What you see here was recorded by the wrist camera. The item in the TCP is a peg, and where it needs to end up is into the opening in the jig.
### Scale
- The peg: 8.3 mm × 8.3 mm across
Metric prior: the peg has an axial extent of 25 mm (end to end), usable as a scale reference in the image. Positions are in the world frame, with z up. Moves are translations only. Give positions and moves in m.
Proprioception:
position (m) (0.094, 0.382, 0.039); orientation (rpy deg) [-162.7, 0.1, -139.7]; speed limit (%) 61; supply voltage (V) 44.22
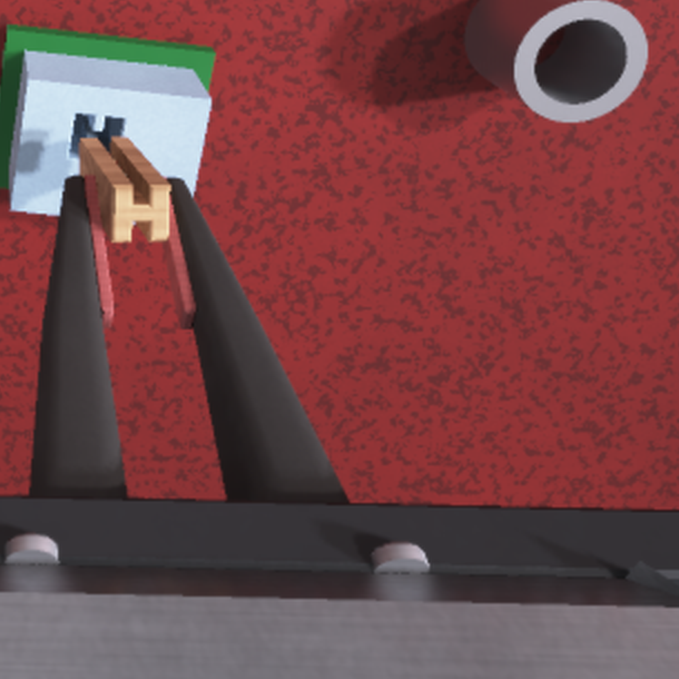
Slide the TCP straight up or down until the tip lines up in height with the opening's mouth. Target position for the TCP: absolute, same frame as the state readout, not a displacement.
(0.094, 0.382, 0.031)
